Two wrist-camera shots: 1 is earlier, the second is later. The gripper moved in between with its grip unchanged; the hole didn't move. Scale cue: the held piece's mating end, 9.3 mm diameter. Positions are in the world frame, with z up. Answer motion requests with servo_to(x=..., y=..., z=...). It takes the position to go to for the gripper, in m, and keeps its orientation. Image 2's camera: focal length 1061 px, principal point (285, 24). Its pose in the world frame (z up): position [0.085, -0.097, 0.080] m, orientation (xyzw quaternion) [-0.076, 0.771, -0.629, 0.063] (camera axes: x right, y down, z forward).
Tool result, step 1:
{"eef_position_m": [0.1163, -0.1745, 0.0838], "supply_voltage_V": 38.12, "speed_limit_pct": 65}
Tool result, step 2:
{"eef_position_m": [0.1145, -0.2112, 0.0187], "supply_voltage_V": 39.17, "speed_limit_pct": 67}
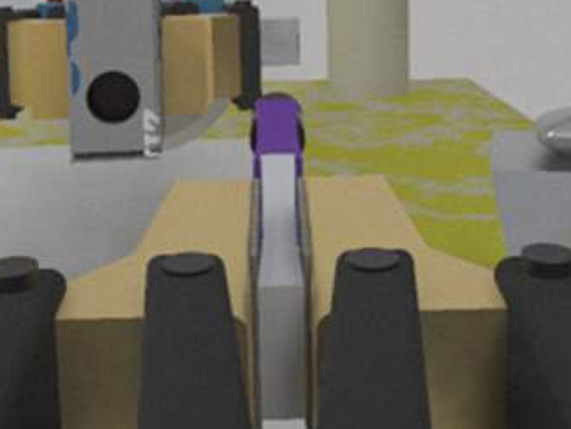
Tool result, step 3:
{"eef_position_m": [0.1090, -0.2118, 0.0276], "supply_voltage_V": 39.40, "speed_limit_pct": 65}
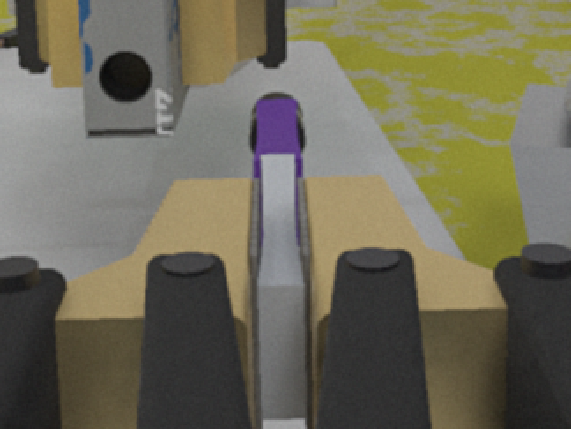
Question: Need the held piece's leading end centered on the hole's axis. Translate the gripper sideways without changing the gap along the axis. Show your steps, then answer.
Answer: Now at [0.1090, -0.2118, 0.0276]
Move by [0.0302, 0.0065, 0.0009]
x: 0.1090 + 0.0302 = 0.1392
y: -0.2118 + 0.0065 = -0.2053
z: 0.0276 + 0.0009 = 0.0285
Final answer: servo_to(x=0.1392, y=-0.2053, z=0.0285)

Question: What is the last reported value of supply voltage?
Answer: 39.40 V
